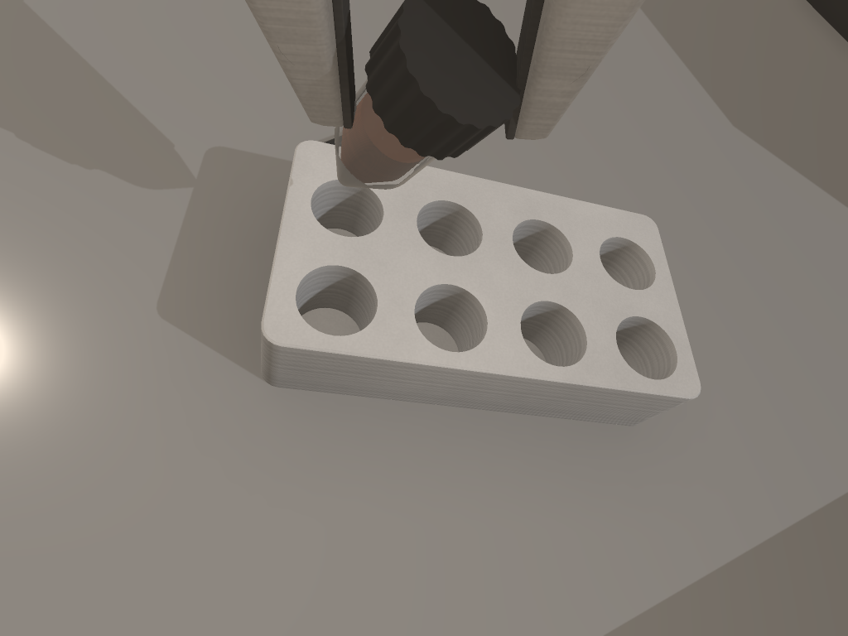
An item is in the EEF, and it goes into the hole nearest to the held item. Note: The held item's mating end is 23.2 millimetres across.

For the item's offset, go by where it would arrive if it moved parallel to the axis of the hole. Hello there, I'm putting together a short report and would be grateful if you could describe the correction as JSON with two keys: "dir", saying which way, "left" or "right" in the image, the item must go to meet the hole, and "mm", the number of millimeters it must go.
{"dir": "right", "mm": 2.4}
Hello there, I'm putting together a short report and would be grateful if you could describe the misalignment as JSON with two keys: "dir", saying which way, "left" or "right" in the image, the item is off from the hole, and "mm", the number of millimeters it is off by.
{"dir": "left", "mm": 2.4}
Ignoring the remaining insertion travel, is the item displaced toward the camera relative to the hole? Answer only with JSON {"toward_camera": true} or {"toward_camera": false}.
{"toward_camera": true}
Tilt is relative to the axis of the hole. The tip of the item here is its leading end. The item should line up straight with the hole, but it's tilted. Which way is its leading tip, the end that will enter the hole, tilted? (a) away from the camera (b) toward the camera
a
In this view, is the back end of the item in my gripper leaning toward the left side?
No
